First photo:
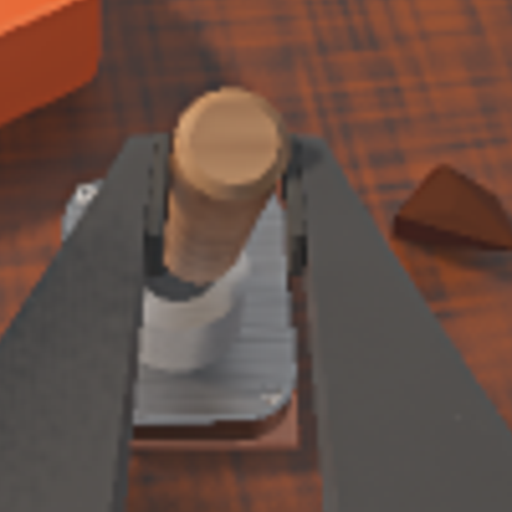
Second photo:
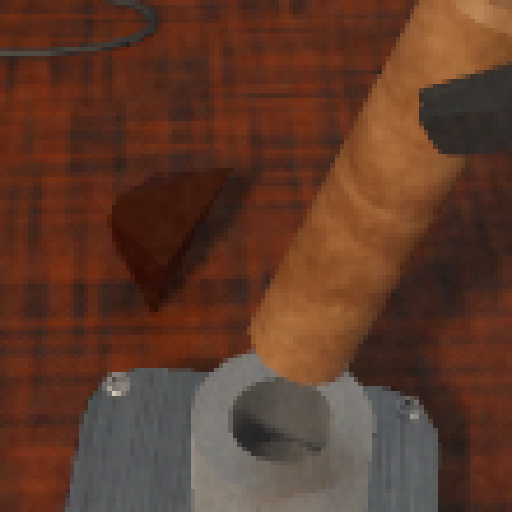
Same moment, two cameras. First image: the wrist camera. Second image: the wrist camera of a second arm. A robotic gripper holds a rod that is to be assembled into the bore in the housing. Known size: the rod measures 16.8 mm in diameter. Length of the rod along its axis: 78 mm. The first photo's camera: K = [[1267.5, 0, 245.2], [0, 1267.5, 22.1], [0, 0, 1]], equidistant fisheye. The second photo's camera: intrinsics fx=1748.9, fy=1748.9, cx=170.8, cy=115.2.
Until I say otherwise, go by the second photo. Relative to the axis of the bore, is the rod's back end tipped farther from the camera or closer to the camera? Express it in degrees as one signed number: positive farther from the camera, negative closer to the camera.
2

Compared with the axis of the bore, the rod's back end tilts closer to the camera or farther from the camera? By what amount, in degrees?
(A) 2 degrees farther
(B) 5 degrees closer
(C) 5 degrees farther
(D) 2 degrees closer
A

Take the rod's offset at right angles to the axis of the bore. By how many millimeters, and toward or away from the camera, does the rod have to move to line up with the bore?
4.4 mm toward the camera.

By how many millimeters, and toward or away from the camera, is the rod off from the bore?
4.4 mm away from the camera.
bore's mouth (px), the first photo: (178, 266)
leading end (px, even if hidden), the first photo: (199, 244)
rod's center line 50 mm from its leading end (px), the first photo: (219, 186)
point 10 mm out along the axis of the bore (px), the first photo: (177, 243)
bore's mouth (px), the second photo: (281, 419)
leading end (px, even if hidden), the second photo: (295, 349)
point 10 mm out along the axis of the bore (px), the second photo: (283, 381)
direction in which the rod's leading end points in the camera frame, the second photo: [-0.30, 0.70, 0.65]
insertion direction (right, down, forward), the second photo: [0.03, 0.73, 0.68]
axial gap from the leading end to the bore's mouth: 12.5 mm
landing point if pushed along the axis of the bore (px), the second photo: (294, 398)
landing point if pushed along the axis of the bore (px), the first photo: (199, 273)
